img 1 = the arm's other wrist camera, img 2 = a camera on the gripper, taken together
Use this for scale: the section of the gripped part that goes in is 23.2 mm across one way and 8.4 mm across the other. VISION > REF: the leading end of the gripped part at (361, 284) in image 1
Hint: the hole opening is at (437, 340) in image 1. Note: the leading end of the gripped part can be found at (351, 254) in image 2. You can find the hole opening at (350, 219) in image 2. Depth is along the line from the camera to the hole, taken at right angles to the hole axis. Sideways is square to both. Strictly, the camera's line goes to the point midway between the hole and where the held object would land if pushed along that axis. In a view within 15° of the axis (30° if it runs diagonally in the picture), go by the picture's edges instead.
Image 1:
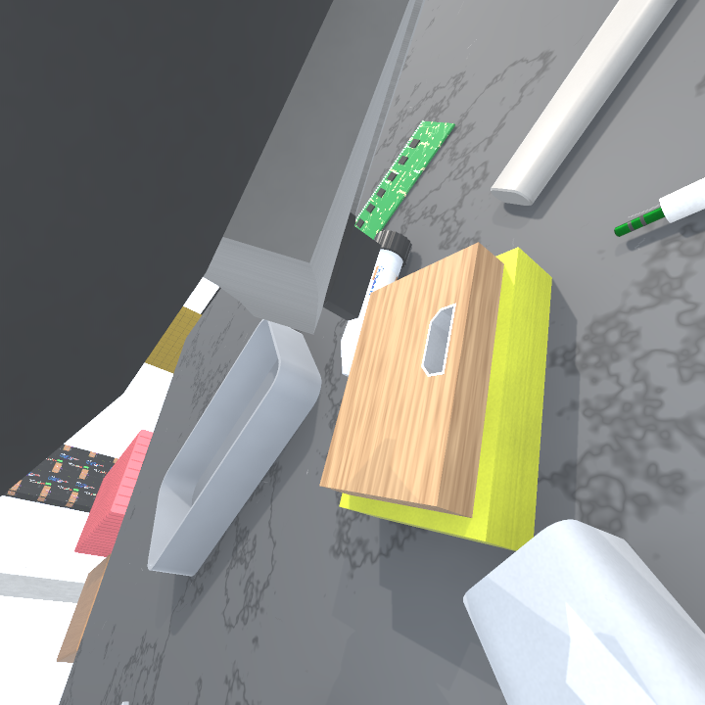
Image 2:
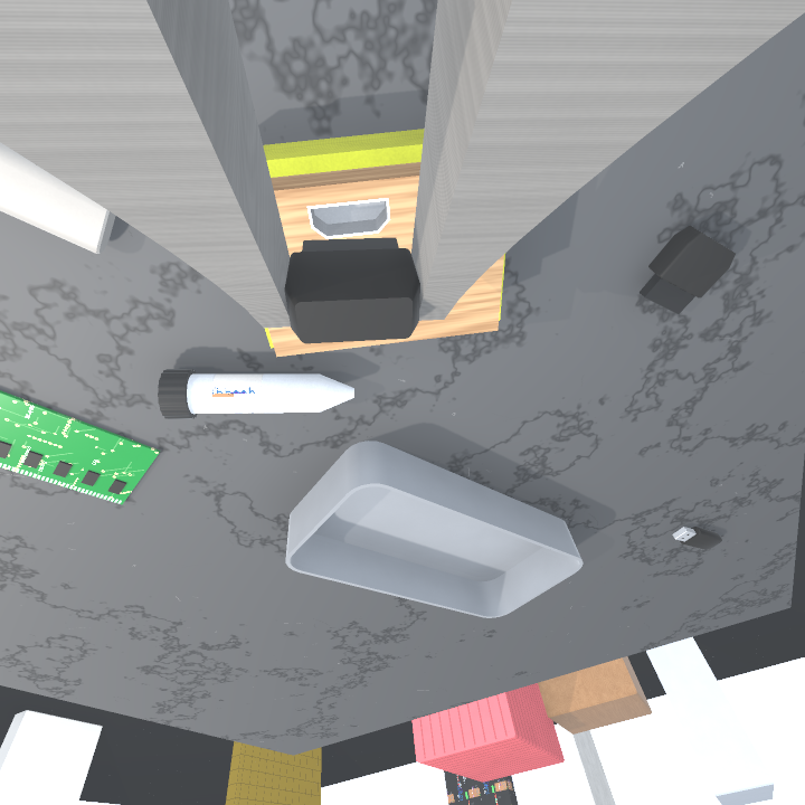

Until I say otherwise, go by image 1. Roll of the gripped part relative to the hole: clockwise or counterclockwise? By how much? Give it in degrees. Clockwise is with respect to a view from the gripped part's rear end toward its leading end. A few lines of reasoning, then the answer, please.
Across its leading end, its midline runs from (350, 320) to (373, 250)
Matched to the hole, that would run from (352, 320) to (371, 251)
So it's rolled about 5° clockwise
So: Clockwise, 5°
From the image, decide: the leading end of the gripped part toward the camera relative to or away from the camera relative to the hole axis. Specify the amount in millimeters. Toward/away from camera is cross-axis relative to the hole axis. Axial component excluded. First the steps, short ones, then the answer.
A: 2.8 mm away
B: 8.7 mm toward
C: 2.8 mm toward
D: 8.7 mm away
Image 1: leading end at (361, 284), hole at (437, 340)
Image 2: leading end at (351, 254), hole at (350, 219)
Let g be the gap along the axis, d the offset away from image 1's camera, and s the offset downward in image 1
s ≈ -2.2 mm
In image 1 it looks 26.2 mm out along the axis: 0.79 g + 0.62 d + 0.01 s = 26.2
In image 2 it looks 8.4 mm out along the axis: 0.33 g + 0.81 d + 0.47 s = 8.4
Solving: g = 35.4 mm, d = -2.8 mm
So: C
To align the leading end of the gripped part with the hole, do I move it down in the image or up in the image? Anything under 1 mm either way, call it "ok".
Down
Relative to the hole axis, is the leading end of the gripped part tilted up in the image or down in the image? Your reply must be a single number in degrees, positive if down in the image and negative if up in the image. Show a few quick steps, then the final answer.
Leading end at (361, 284)
10 mm back along its center line: (333, 266)
If it were straight, that would be at (333, 266)
The difference has a component of 0.0 px down in the image
At about 3.75 px/mm, that's 0.0 / 3.75 = 0.0 mm
Its rear end leans asin(0.0 / 10) = 0° that way
So: 0
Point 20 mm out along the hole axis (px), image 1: (393, 313)
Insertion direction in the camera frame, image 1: [0.78, 0.41, 0.48]
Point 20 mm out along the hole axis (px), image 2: (352, 244)
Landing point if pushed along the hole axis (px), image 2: (348, 207)
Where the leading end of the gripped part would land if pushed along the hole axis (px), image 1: (446, 338)
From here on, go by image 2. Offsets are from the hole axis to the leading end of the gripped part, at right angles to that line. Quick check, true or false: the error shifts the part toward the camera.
True
